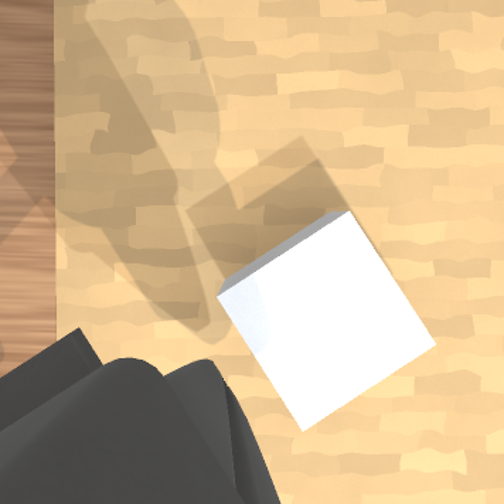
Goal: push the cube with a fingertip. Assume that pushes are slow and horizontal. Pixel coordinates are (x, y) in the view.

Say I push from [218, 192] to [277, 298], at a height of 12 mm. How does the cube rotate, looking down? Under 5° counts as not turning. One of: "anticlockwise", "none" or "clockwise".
anticlockwise
